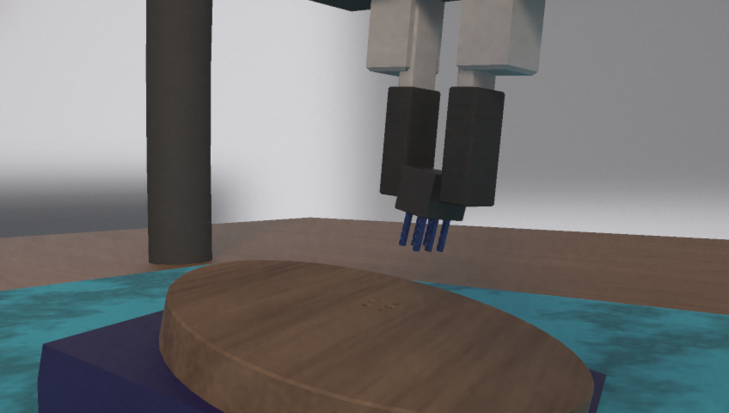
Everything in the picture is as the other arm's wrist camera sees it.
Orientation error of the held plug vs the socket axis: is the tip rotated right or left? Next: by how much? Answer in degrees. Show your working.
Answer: Tip at (420, 248)
20 mm back along its center line: (437, 177)
If it were straight, that would be at (436, 176)
The difference has a component of 1.0 px right
At about 3.71 px/mm, that's 1.0 / 3.71 = 0.3 mm
Its tail end leans asin(0.3 / 20) = 1° that way, so its tip points left
Final answer: left, 1°

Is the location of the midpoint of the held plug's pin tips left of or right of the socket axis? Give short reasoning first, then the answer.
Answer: Tip at (420, 248), socket at (381, 304)
Gap along the axis ≈ 18.0 mm
Pushed straight in, it lands at (407, 310)
Its miss has a component of 26.8 px right
Scale that way ≈ 3.6 px/mm
Offset = 26.8 / 3.6 = 7.4 mm
Final answer: right

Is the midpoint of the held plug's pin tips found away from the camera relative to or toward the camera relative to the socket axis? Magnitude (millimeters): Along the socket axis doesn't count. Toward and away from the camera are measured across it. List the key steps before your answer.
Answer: Tip at (420, 248), socket at (381, 304)
Gap along the axis ≈ 18.0 mm
Pushed straight in, it lands at (407, 310)
Its miss has a component of 0.3 px toward the camera
Scale that way ≈ 0.95 px/mm
Offset = 0.3 / 0.95 = 0.3 mm
Final answer: toward, 0.3 mm

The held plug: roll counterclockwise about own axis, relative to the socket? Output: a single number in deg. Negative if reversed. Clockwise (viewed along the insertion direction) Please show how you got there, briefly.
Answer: Across its tip, its midline runs from (412, 244) to (429, 251)
Matched to the socket, that would run from (410, 244) to (431, 251)
So it's rolled about 22° clockwise
Final answer: -22

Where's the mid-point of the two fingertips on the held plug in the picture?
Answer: (434, 199)

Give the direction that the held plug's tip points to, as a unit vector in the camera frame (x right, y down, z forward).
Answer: [-0.22, 0.97, 0.14]

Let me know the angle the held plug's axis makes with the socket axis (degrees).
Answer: 1°
